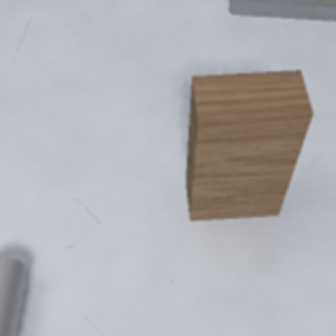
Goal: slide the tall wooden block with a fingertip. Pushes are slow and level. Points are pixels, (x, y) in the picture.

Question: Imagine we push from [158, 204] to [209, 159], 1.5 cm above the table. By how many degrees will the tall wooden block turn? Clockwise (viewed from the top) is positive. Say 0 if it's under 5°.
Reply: 43
